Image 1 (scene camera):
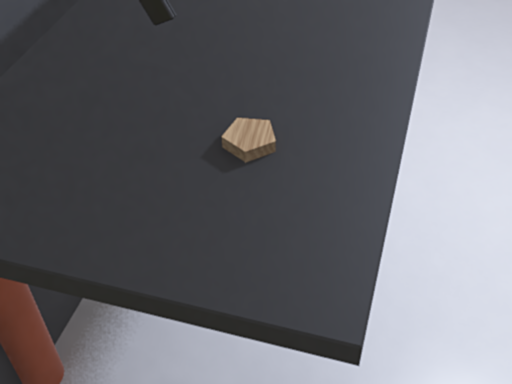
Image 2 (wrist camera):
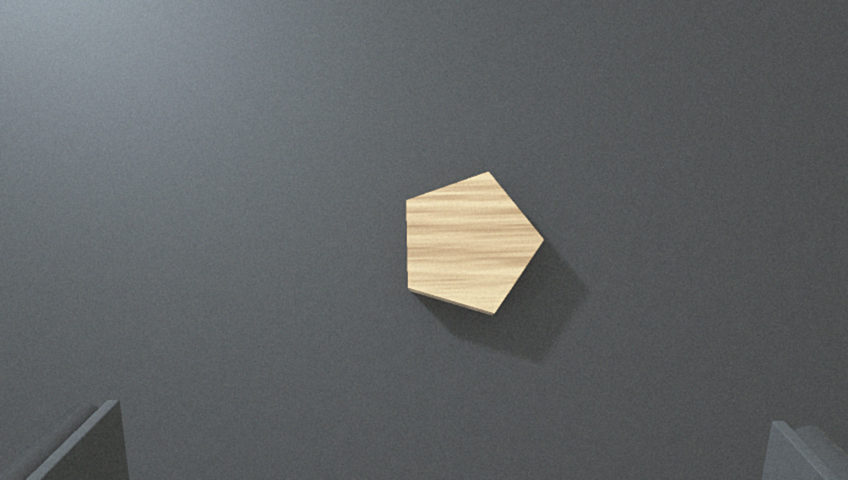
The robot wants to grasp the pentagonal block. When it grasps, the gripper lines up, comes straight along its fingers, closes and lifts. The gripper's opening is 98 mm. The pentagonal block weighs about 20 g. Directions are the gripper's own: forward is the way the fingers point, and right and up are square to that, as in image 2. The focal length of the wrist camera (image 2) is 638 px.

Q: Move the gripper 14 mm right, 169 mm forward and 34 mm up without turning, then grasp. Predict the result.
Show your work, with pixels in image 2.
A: Open fingertips: (357, 136) and (605, 140)
Their height above the table: 28 mm
Way in: clear.
Between the pads: nothing. They close 19 mm to the side of it.
Answer: The fingers miss it, and close on air.
